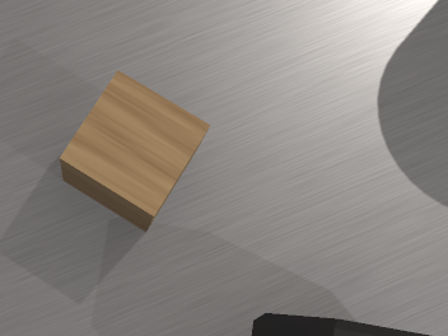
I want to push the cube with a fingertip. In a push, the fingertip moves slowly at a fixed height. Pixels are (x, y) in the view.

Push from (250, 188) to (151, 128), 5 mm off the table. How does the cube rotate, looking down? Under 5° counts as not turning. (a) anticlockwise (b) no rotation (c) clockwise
a
